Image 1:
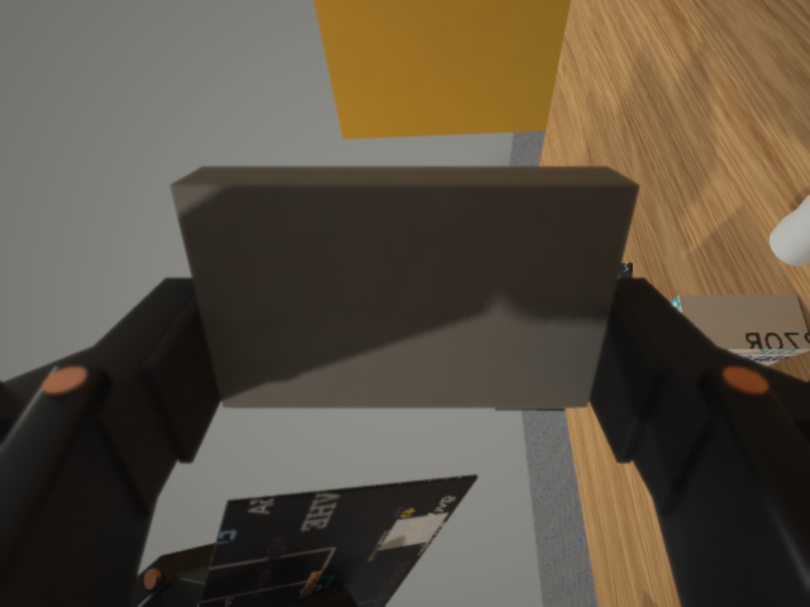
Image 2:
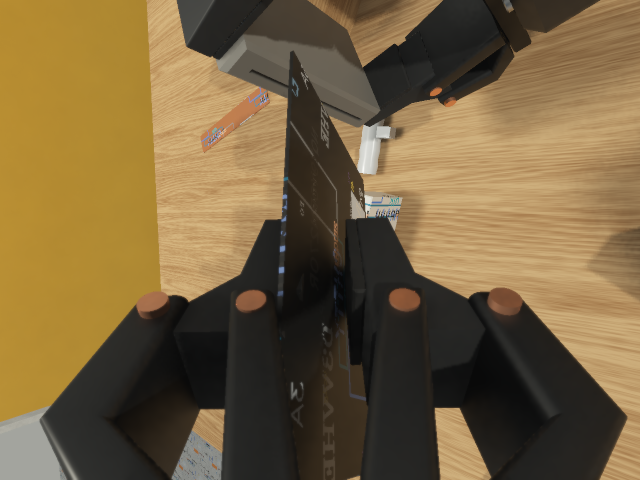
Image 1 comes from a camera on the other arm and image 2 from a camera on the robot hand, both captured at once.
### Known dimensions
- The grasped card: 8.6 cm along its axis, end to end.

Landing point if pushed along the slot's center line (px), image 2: (315, 76)
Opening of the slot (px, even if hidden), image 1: (409, 389)

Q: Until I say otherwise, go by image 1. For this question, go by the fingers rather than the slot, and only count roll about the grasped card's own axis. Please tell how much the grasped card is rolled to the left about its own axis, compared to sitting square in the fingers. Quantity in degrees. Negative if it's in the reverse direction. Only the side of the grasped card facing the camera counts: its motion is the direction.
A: 22
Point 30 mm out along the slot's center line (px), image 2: (343, 179)
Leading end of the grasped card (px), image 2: (334, 128)

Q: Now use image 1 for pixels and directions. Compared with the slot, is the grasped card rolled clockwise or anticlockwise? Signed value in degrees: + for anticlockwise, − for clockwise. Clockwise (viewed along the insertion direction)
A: -21

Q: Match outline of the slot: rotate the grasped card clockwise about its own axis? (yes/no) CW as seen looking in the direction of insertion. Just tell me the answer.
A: No
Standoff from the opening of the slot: 19 mm
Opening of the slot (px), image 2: (315, 99)

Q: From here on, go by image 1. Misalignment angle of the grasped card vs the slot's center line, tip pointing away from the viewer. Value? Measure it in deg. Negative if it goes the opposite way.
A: -6

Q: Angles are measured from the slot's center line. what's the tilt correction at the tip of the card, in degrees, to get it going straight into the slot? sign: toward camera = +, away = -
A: -6°
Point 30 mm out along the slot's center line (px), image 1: (408, 494)
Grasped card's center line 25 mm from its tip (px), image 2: (336, 200)
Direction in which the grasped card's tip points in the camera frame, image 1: [0.35, -0.79, -0.51]
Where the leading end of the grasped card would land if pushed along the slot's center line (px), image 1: (365, 415)
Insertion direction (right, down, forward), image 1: [0.00, -0.88, -0.48]

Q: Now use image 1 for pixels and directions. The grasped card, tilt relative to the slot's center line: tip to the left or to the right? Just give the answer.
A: Right

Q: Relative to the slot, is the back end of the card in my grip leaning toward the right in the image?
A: No

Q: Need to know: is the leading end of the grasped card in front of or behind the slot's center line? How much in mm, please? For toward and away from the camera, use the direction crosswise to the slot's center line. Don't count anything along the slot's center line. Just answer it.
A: 7 mm in front

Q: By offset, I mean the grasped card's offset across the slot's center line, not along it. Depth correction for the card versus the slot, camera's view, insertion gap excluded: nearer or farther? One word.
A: farther
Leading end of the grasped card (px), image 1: (369, 486)

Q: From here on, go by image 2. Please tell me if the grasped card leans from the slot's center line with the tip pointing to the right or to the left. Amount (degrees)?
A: 14 degrees right

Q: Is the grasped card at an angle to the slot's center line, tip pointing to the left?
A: No
